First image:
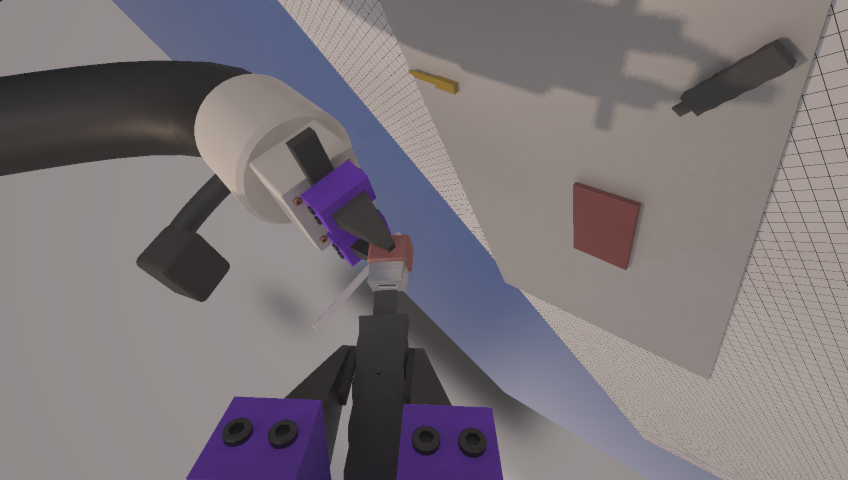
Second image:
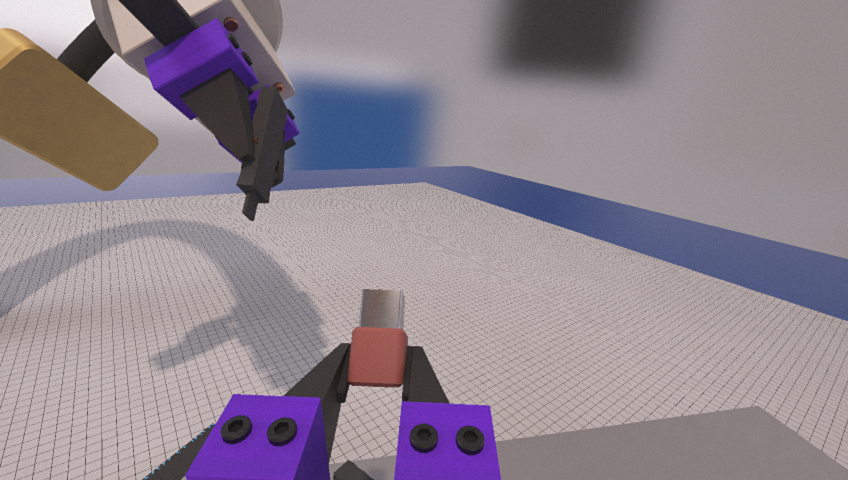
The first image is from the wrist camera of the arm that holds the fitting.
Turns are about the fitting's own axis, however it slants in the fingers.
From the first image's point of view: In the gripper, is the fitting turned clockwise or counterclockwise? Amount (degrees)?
Counterclockwise, 8°

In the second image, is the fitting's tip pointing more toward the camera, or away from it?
Toward

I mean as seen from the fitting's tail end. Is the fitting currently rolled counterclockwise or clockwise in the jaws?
Counterclockwise

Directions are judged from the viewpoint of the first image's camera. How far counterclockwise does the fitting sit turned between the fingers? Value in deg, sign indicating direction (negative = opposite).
8
